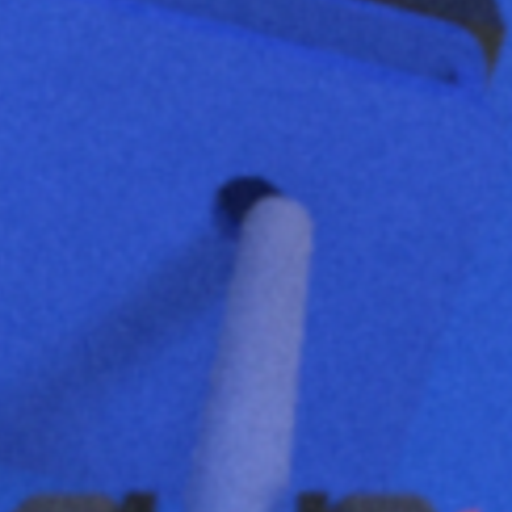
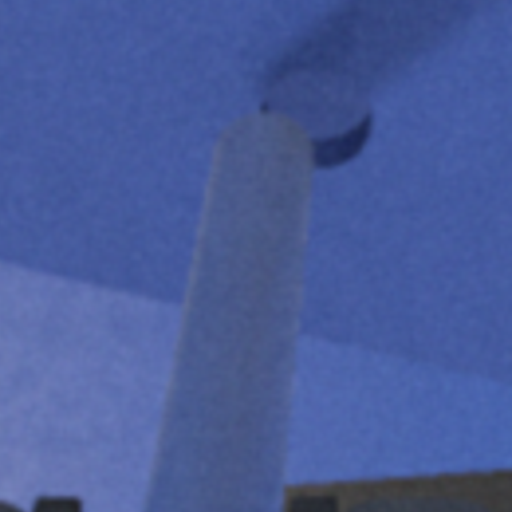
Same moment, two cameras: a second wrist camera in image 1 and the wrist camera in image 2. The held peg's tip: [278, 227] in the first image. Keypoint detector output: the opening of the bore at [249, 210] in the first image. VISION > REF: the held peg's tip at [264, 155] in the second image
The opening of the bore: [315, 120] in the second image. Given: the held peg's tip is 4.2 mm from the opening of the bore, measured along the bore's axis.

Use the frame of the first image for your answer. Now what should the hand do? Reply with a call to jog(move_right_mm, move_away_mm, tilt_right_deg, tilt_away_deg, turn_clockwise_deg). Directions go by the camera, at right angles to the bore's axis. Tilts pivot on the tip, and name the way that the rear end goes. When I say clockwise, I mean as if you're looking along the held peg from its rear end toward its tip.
jog(-3.4, 1.0, 0, 0, 0)
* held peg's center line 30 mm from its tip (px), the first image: [247, 426]
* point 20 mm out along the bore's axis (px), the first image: [225, 321]
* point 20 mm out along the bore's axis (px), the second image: [300, 291]
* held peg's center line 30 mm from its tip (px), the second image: [219, 462]
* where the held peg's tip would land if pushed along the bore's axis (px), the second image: [268, 124]
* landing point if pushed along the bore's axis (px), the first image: [281, 207]
